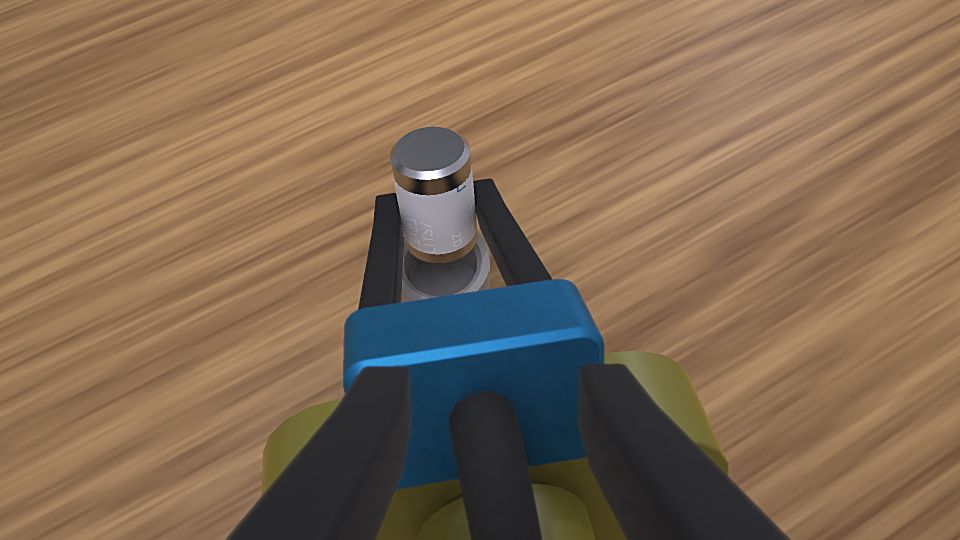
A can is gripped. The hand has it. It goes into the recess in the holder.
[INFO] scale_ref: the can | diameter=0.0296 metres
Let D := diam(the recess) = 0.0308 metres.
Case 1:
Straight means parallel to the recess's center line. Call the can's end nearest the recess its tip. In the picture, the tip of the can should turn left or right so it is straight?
left

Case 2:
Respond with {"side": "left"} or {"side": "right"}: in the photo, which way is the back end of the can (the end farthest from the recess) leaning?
{"side": "left"}

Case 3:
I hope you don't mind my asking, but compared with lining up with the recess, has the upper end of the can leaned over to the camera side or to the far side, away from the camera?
Far side

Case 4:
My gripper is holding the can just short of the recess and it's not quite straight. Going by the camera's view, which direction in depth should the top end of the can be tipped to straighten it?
Toward the camera

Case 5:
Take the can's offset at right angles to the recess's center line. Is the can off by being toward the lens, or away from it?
Away from the lens, 4.1 mm.

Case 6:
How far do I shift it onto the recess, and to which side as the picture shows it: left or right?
1.5 mm to the left

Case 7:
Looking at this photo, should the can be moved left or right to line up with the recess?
It should be moved left.
